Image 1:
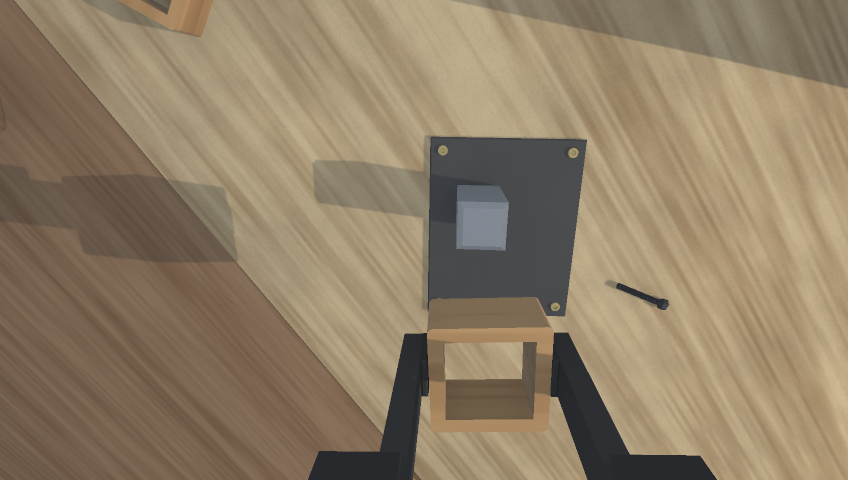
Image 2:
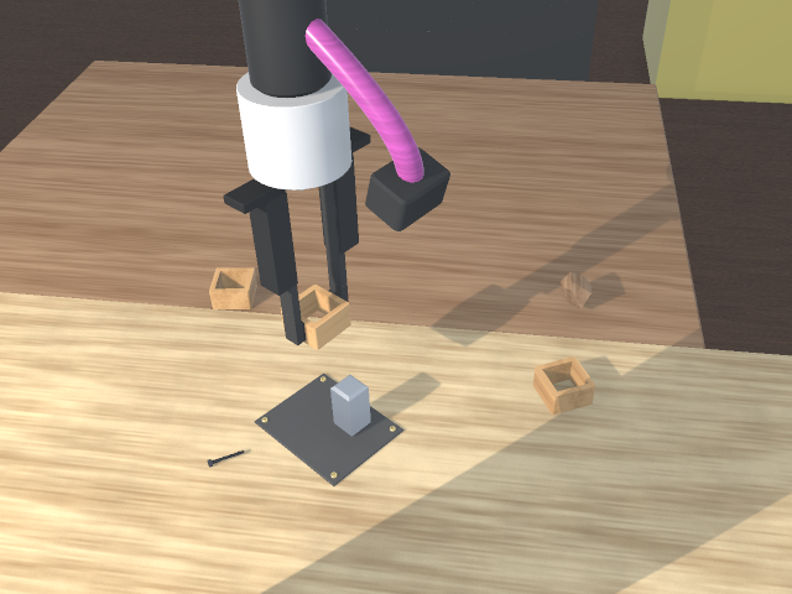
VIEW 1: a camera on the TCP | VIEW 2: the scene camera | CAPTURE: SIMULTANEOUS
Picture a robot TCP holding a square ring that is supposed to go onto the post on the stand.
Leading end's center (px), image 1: (483, 345)
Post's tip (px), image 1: (482, 227)
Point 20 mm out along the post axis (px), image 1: (486, 244)
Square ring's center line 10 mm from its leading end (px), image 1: (486, 364)
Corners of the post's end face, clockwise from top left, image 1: (463, 208), (503, 209), (500, 246), (462, 245)
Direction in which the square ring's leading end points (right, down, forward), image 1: [0.04, -0.31, 0.95]
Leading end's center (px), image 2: (317, 327)
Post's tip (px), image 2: (349, 385)
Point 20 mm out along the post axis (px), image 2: (347, 364)
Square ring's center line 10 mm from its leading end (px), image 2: (316, 315)
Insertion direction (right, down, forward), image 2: [0.03, 0.77, 0.64]
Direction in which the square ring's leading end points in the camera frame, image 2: [0.04, 0.76, 0.65]
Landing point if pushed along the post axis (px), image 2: (322, 365)
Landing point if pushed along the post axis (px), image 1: (477, 297)
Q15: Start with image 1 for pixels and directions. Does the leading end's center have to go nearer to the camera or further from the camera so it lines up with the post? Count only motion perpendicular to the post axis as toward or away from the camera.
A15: Nearer
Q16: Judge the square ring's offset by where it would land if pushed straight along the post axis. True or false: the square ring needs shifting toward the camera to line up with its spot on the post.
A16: True
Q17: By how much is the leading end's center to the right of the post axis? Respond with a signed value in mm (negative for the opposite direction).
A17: -6.1
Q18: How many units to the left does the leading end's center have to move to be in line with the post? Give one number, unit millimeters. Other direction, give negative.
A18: -6.1
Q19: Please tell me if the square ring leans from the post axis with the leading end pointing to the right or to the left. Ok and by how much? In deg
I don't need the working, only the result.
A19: Left, 1°
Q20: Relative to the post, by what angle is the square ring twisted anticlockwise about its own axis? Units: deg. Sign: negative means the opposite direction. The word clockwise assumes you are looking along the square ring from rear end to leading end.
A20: 3
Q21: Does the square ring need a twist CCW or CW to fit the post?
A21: It needs a 3° twist CW.
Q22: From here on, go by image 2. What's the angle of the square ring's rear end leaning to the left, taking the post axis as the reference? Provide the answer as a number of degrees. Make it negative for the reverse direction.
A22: 1
